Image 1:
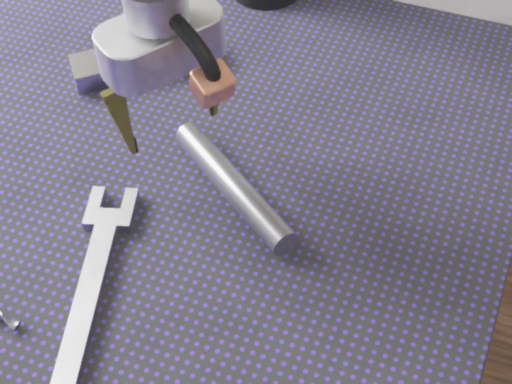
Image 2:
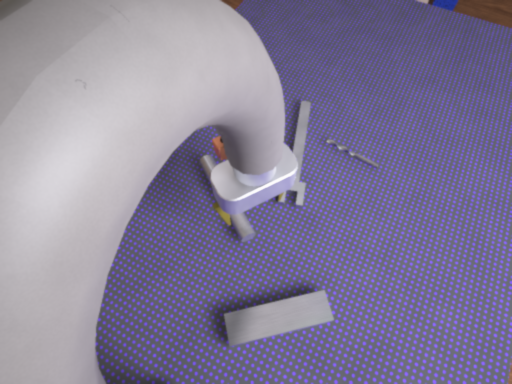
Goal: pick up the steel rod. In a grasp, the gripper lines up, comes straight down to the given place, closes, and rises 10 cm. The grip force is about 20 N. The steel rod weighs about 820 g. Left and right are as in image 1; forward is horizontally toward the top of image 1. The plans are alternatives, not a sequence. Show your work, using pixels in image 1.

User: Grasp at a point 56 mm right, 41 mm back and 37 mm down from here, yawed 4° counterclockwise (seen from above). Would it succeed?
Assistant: Open fingertips: [198, 209] and [266, 168]
Their height above the table: 9 mm
Way in: clear.
The fingers overlap it by 18 mm from their tips.
Width at the pads: 27 mm
Once gripped, the pads press on it about 5° from head-on.
Weight: about 820 g
Center of mass: [233, 185], 1 mm horizontally from the middle of where it's gripped
The pads can hold that.
Answer: Yes

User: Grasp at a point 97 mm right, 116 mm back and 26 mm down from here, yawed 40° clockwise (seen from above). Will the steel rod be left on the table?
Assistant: Open fingertips: [229, 237] and [321, 243]
Their height above the table: 21 mm
Way in: clear.
The fingers overlap it by 6 mm from their tips.
They meet a corner or a slope.
That's too steep for friction to hold.
Answer: Yes.

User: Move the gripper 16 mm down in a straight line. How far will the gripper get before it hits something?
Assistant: Path of the gripper's tip: [175, 133] to [176, 144]
Height above the table: 47 mm to 30 mm
Nothing is in the way.
Answer: All the way

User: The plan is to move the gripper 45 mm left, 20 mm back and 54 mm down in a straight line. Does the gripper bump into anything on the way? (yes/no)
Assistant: Path of the gripper's tip: [175, 133] to [135, 185]
Height above the table: 47 mm to -7 mm
After 27 mm, a finger hits the steel rod at [195, 133].
Answer: yes

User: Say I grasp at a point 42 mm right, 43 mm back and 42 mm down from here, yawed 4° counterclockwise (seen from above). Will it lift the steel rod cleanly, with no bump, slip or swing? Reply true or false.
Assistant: Open fingertips: [184, 213] and [252, 172]
Their height above the table: 5 mm
Way in: clear.
The fingers overlap it by 23 mm from their tips.
Width at the pads: 27 mm
Once gripped, the pads press on it head-on.
Weight: about 820 g
Center of mass: [233, 185], 8 mm horizontally from the middle of where it's gripped
The pads can hold that.
Answer: true

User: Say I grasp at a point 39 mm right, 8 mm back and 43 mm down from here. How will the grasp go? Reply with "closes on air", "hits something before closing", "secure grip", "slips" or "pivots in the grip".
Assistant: Open fingertips: [181, 185] and [251, 149]
Their height above the table: 4 mm
Way in: clear.
The fingers overlap it by 24 mm from their tips.
Width at the pads: 26 mm
Once gripped, the pads press on it head-on.
Weight: about 820 g
Center of mass: [233, 185], 38 mm horizontally from the middle of where it's gripped
That's more twist than the pads can resist.
Answer: pivots in the grip

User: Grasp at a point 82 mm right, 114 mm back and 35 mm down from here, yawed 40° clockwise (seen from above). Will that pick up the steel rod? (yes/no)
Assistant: Open fingertips: [214, 242] and [305, 248]
Their height above the table: 12 mm
Way in: clear.
The fingers overlap it by 15 mm from their tips.
They meet a corner or a slope.
That's too steep for friction to hold.
Answer: no

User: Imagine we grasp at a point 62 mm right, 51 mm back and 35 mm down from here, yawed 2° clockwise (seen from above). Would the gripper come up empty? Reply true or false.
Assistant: Open fingertips: [201, 212] and [275, 176]
Their height above the table: 11 mm
Way in: clear.
The fingers overlap it by 16 mm from their tips.
Width at the pads: 27 mm
Once gripped, the pads press on it head-on.
Weight: about 820 g
Center of mass: [233, 185], 12 mm horizontally from the middle of where it's gripped
The pads can hold that.
Answer: false
